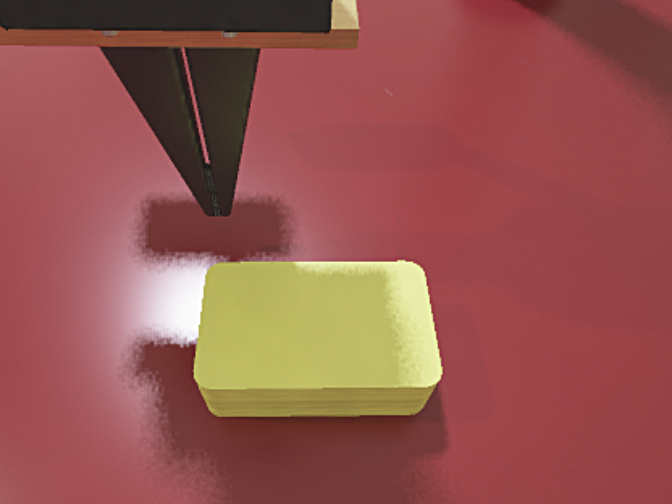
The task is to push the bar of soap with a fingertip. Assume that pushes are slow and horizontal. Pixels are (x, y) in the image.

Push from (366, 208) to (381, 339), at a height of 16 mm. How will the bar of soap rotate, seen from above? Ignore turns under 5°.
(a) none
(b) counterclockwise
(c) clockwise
c
